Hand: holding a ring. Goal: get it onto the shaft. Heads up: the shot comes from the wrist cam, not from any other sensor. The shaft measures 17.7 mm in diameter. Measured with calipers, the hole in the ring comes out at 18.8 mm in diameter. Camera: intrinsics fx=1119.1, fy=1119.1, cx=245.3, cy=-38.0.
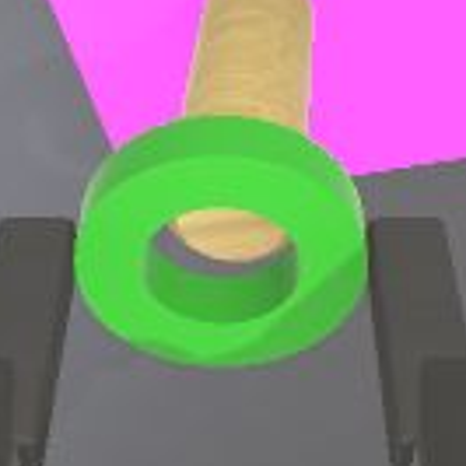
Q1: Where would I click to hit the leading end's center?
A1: x=222, y=223
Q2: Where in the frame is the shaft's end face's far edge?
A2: x=225, y=260
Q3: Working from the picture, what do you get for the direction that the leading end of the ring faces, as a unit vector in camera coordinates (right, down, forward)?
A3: [0.00, -0.51, 0.86]
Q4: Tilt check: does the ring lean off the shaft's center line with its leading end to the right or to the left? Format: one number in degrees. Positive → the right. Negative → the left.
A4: -5
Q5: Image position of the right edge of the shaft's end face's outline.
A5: x=285, y=228
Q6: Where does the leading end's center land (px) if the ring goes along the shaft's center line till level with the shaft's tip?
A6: x=223, y=214
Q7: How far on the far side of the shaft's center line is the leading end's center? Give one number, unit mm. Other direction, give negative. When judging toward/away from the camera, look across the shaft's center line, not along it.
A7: -1
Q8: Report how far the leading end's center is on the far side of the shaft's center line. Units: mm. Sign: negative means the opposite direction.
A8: -1
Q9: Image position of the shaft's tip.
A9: x=231, y=221
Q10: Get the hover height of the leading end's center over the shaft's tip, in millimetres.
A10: 2 mm
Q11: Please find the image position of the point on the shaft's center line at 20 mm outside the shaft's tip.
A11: x=213, y=351
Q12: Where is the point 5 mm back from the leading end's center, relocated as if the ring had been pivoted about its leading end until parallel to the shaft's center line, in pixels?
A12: x=218, y=253
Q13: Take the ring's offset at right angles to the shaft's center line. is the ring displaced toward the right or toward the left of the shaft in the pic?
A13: toward the left
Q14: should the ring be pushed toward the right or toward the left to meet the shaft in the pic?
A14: toward the right
